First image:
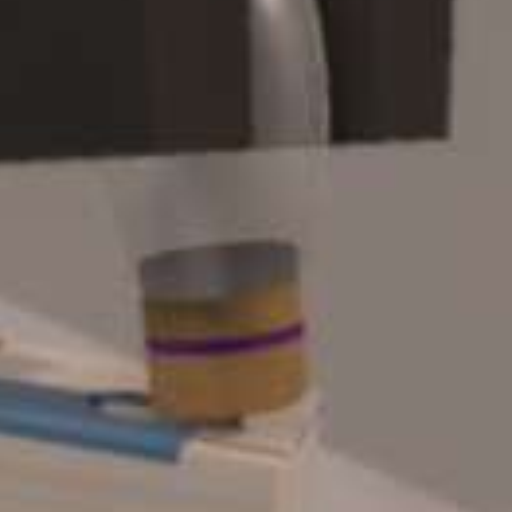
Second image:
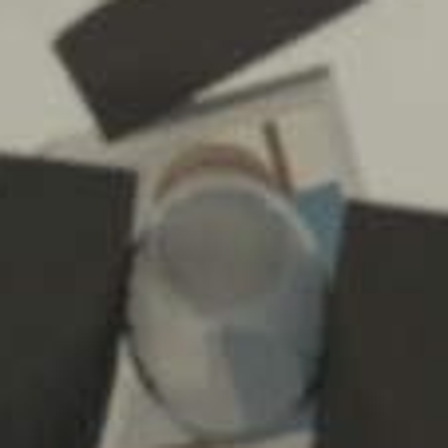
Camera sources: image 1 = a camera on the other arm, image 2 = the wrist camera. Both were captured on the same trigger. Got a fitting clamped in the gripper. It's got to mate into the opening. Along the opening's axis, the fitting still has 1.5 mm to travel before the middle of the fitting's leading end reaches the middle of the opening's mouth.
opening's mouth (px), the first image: (164, 408)
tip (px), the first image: (229, 401)
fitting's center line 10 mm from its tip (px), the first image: (215, 235)
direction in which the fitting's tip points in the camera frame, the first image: [0.12, 0.95, 0.30]
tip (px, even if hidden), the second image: (216, 199)
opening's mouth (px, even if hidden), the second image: (206, 254)
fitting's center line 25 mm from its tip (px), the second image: (231, 355)
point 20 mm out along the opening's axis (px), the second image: (175, 325)
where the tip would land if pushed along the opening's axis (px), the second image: (218, 195)
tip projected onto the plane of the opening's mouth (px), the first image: (225, 425)
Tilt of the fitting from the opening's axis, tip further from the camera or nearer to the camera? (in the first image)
further
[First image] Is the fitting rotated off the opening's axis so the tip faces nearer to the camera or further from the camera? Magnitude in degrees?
further, 2 deg
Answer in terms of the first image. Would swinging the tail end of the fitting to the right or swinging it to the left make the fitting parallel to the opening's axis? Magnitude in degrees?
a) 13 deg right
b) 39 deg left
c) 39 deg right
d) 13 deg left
a
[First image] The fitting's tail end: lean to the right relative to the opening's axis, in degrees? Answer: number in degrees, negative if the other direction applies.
-13
